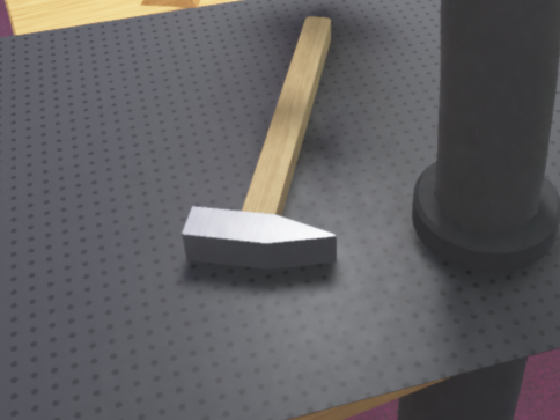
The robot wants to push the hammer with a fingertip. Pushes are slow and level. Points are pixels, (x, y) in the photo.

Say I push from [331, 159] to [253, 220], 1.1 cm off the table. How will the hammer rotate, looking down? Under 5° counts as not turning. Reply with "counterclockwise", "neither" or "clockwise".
counterclockwise
